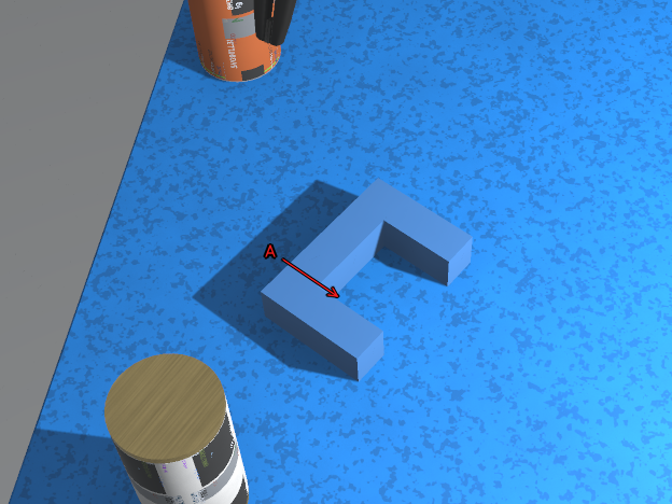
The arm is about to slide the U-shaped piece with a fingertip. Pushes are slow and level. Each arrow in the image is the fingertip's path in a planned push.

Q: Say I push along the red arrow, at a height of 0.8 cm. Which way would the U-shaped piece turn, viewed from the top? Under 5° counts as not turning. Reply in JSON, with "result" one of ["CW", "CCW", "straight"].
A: {"result": "CCW"}
